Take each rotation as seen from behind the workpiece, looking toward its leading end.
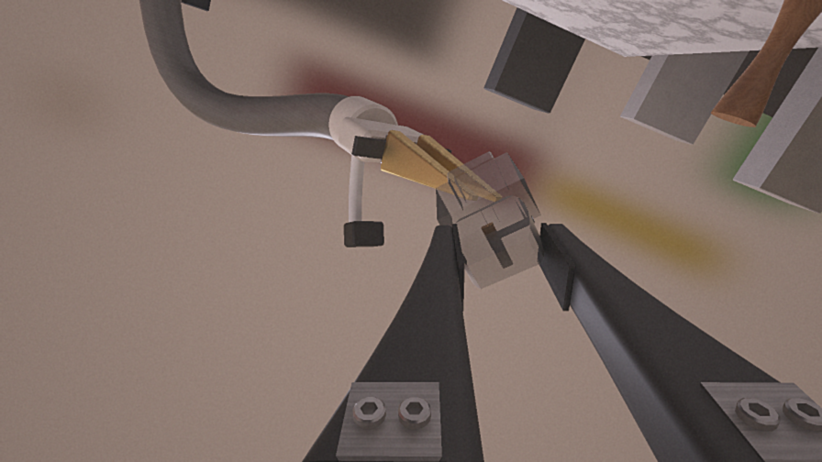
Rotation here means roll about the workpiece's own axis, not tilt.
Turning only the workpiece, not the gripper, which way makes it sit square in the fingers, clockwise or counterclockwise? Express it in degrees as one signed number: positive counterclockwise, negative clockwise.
-27.3
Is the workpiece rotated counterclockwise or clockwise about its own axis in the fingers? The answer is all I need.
counterclockwise
